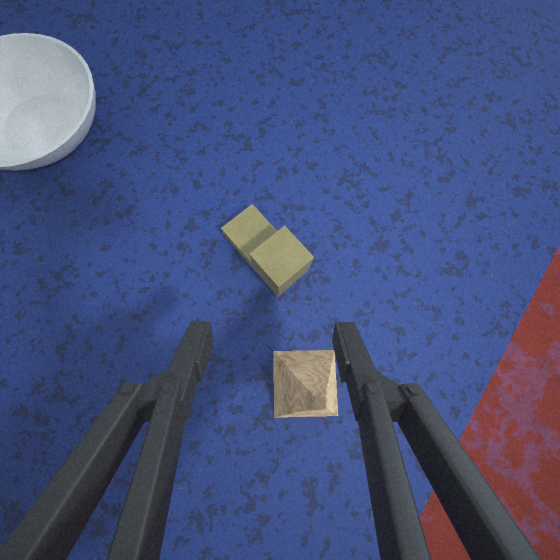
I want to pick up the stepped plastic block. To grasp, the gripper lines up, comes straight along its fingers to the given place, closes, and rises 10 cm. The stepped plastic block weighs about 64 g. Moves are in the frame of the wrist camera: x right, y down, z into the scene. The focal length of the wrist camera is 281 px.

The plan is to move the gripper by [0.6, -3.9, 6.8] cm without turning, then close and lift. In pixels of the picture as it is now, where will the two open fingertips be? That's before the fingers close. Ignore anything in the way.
[243, 262] and [324, 263]

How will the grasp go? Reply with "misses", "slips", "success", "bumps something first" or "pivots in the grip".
success

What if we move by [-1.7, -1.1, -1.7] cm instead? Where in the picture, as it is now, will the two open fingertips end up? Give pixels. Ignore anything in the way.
[164, 313] and [301, 314]

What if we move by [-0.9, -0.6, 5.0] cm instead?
[216, 308] and [305, 308]

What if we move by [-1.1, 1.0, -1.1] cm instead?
[183, 356] and [315, 357]

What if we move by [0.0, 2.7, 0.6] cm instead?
[215, 380] and [331, 381]
